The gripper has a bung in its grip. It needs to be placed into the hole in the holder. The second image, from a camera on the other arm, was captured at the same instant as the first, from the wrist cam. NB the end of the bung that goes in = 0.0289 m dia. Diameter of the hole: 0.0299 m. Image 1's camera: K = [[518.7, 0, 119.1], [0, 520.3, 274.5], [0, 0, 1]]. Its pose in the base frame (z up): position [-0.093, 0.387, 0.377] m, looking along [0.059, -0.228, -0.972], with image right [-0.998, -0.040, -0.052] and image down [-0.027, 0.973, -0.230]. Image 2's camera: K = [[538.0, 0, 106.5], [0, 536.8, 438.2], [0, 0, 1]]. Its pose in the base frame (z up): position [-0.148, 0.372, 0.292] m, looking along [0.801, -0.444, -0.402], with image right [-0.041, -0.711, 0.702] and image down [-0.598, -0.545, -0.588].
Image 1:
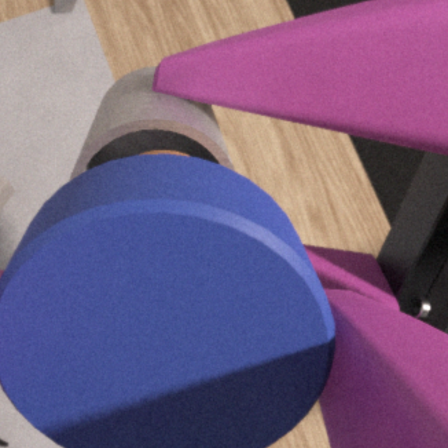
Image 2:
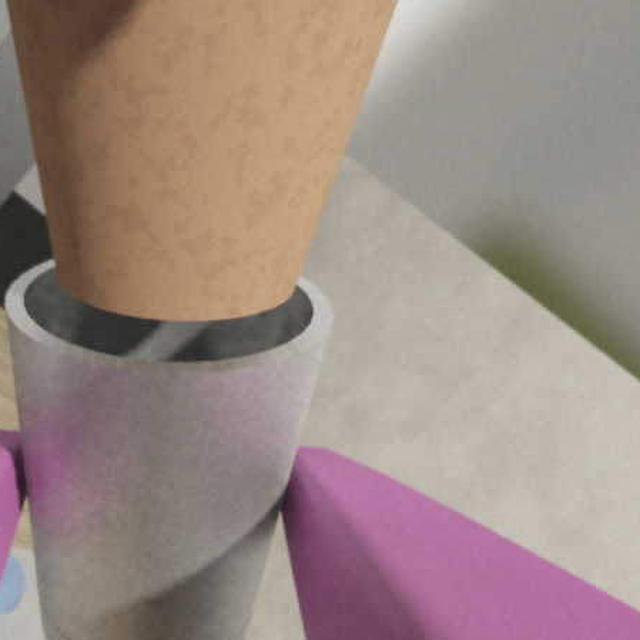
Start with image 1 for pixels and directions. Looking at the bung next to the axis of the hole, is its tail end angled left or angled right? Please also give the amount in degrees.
left, 1.3°
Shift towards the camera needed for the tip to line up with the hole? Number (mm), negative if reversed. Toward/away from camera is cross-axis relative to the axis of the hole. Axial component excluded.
-0.4
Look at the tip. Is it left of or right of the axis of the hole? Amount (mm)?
right, 1.7 mm
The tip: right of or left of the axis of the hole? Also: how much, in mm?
right, 1.7 mm
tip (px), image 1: (161, 210)
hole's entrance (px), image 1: (152, 206)
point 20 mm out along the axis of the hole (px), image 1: (151, 257)
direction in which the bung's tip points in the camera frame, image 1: [0.09, -0.51, 0.85]
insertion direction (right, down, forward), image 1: [0.06, -0.52, 0.85]
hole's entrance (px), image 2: (165, 293)
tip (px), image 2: (174, 274)
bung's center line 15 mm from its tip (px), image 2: (187, 96)
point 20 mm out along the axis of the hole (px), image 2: (182, 62)
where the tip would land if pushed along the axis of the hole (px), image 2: (172, 300)
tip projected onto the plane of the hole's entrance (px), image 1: (161, 204)
